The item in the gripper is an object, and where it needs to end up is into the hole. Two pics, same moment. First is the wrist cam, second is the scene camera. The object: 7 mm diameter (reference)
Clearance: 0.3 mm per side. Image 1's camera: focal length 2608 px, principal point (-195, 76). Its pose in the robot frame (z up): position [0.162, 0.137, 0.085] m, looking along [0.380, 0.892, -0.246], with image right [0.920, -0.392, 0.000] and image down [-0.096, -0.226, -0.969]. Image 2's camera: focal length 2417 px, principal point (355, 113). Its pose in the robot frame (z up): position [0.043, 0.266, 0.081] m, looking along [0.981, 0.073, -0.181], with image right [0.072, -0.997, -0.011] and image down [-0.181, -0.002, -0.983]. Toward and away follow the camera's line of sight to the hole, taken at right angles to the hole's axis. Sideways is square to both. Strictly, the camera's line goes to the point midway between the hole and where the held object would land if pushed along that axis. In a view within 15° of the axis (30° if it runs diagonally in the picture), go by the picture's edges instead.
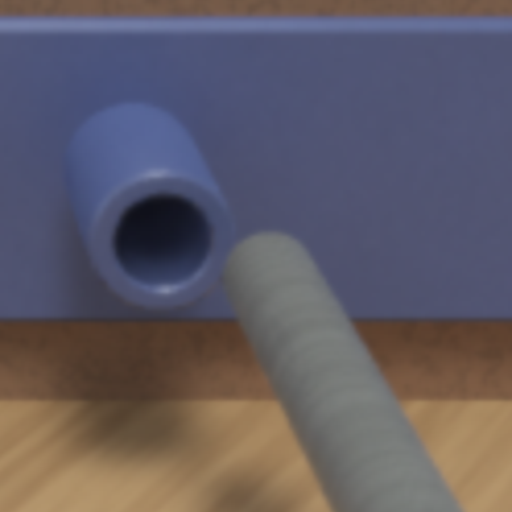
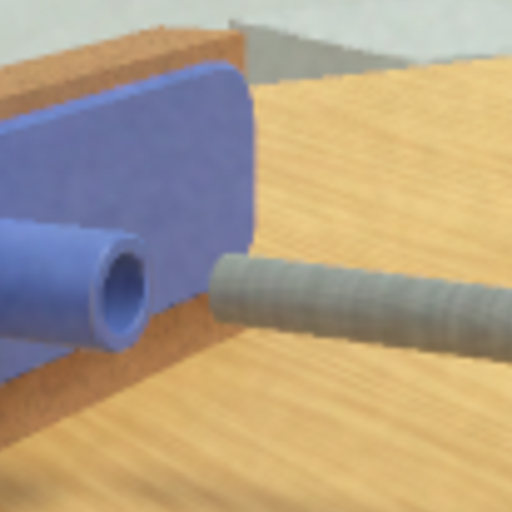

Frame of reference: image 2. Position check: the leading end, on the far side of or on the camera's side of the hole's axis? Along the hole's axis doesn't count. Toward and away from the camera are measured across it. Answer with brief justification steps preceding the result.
Image 2: leading end at (226, 288), hole at (125, 293)
Image 1: leading end at (268, 276), hole at (162, 242)
Let g be the gap along the axis, d the offset away from image 2's camera, and s the offset downward in image 2
s ≈ -1.7 mm
In image 2 it looks 9.6 mm out along the axis: 0.85 g + 0.53 d = 9.6
In image 1 it looks 6.3 mm across the axis (right is positive): 0.76 d - 0.66 s = 6.3
Solving: g = 7.0 mm, d = 6.8 mm
So: Far side
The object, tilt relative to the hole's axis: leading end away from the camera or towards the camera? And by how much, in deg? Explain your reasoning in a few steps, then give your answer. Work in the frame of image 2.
Leading end at (226, 288)
20 mm back along its center line: (413, 313)
If it were straight, that would be at (412, 310)
The difference has a component of 1.0 px away from the camera
At about 4.55 px/mm, that's 1.0 / 4.55 = 0.2 mm
Its back end leans asin(0.2 / 20) = 1° that way, so its leading end points towards the camera
So: Towards, 1°
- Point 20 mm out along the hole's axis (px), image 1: (200, 329)
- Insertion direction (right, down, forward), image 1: [0.00, -0.25, 0.97]
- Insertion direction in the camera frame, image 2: [-0.89, -0.07, 0.45]
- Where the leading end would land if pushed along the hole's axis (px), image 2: (164, 280)
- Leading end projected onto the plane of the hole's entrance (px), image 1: (253, 247)
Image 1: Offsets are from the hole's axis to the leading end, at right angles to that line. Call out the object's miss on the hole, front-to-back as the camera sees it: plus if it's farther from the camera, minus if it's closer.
+3.5 mm
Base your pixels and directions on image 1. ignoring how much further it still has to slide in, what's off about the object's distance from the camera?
it's too far
